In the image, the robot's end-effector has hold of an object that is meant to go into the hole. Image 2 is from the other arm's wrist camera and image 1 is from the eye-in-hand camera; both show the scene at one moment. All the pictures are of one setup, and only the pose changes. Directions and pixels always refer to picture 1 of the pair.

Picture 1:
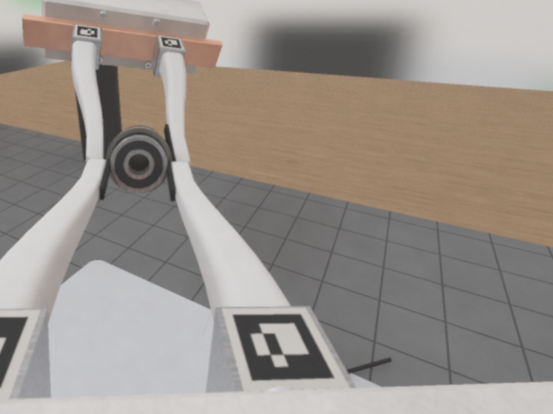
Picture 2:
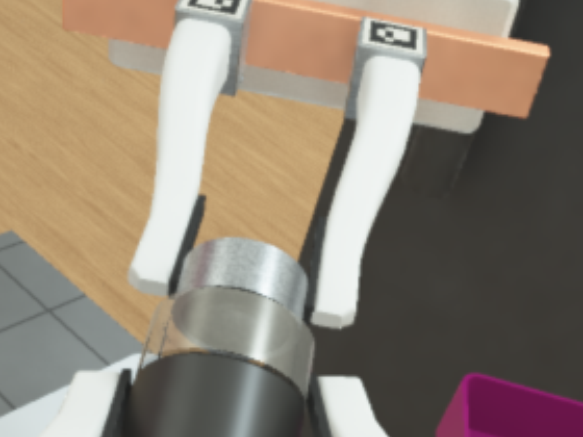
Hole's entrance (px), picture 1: (139, 160)

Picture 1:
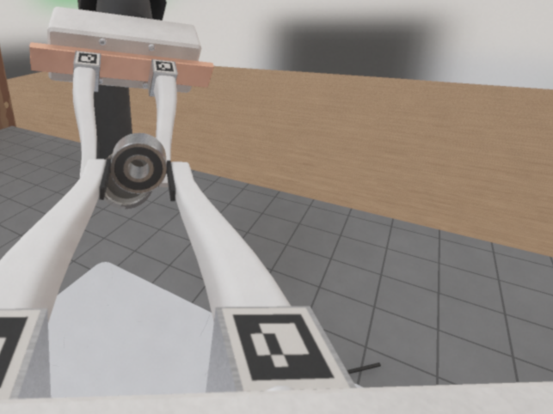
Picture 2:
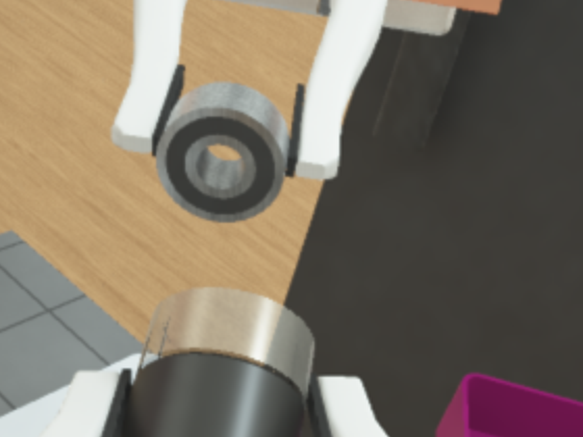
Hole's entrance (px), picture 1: (125, 180)

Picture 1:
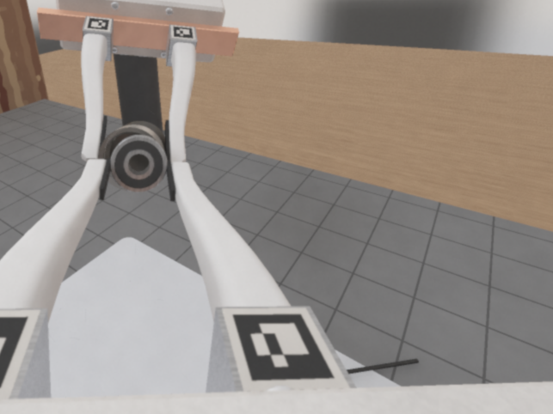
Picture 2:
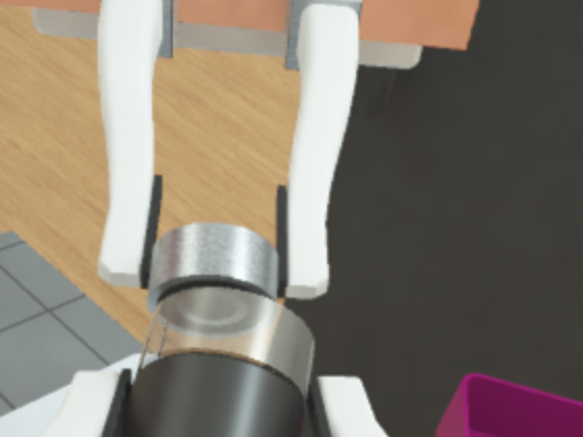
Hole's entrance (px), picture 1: (130, 159)
